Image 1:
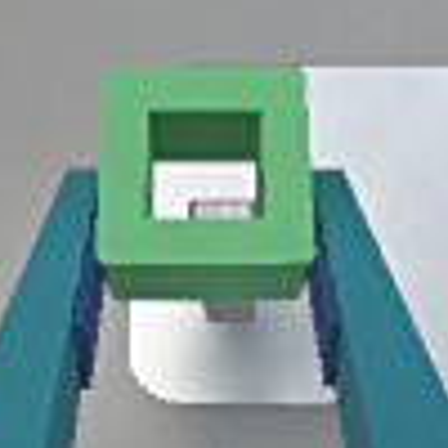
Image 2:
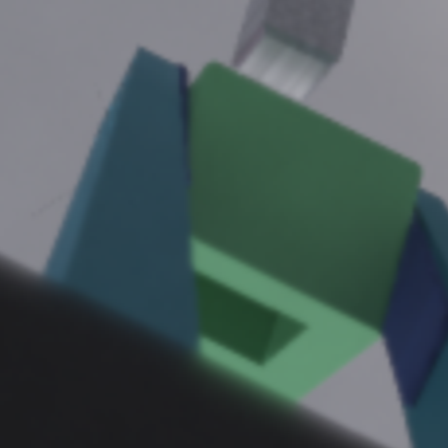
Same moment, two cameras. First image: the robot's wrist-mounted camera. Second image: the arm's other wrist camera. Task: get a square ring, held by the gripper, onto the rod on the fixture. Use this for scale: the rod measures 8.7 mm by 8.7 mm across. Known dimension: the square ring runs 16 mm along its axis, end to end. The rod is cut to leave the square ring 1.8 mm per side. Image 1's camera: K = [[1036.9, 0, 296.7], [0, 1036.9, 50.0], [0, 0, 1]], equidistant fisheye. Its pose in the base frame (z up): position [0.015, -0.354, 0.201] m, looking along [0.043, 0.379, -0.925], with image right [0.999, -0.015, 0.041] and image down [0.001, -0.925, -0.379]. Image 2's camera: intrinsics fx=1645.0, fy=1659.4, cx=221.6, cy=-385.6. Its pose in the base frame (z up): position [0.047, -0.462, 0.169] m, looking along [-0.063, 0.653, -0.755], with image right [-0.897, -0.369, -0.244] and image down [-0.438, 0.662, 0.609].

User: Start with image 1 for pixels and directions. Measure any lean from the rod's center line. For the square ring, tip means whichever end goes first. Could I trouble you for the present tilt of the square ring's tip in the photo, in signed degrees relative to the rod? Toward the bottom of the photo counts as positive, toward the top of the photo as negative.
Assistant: +6°
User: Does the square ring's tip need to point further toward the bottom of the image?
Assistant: No
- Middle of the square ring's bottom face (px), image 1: (205, 211)
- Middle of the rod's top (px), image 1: (222, 230)
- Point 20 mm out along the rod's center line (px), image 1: (216, 191)
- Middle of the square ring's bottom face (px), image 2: (277, 156)
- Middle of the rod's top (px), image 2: (283, 68)
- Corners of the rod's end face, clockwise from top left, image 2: (265, 35), (329, 65), (300, 99), (238, 70)
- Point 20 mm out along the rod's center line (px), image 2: (236, 246)
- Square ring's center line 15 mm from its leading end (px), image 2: (229, 302)
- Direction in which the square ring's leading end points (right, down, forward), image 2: [0.31, -0.65, 0.69]
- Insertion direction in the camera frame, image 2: [0.24, -0.61, 0.75]
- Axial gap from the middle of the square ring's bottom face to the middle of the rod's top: 9 mm
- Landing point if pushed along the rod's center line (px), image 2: (297, 76)
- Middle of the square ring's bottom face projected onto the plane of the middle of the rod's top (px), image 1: (208, 228)
